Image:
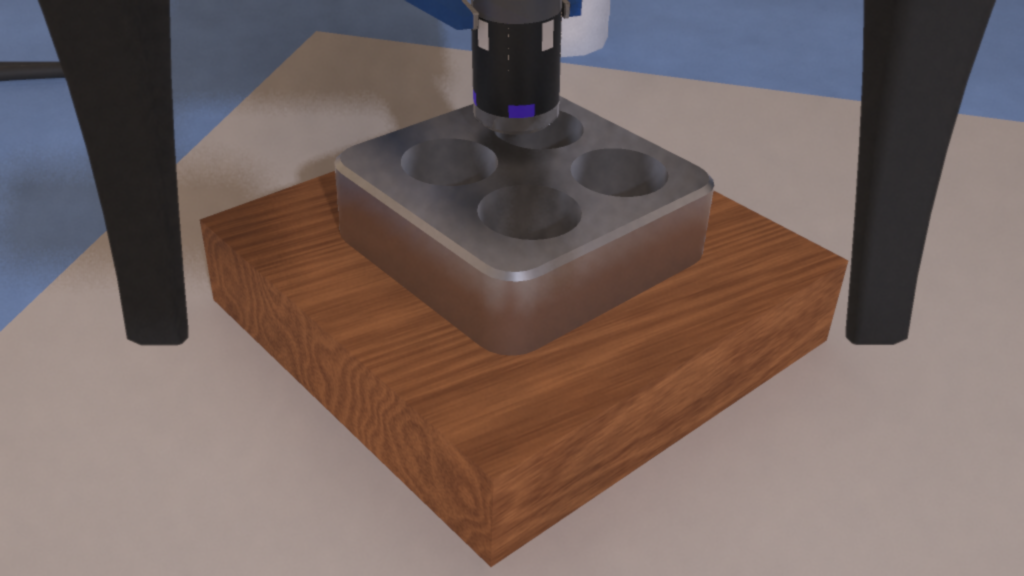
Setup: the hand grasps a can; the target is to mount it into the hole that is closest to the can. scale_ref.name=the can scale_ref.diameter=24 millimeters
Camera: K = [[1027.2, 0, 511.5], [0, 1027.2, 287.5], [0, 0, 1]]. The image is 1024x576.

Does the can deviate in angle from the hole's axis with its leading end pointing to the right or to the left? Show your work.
Leading end at (516, 117)
30 mm back along its center line: (516, 15)
If it were straight, that would be at (520, 15)
The difference has a component of 3.8 px to the left
At about 3.77 px/mm, that's 3.8 / 3.77 = 1.0 mm
Its rear end leans asin(1.0 / 30) = 2° that way, so its leading end points to the right
=> Right

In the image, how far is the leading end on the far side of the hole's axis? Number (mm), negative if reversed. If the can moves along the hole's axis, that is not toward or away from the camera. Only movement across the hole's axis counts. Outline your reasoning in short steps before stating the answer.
Leading end at (516, 117), hole at (538, 127)
Gap along the axis ≈ 4.2 mm
Pushed straight in, it lands at (515, 131)
Its miss has a component of 4.6 px nearer to the camera
Scale that way ≈ 1.62 px/mm
Offset = 4.6 / 1.62 = 2.8 mm
=> -2.8

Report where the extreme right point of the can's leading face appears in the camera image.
(551, 118)

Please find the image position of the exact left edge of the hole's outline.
(492, 125)

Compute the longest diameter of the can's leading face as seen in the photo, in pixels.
71

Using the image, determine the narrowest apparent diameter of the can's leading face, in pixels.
33

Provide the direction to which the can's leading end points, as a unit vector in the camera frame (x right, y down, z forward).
[0.00, 0.80, 0.60]

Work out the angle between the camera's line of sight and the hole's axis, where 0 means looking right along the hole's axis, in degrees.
63

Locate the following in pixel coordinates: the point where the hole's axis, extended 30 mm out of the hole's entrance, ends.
(543, 27)
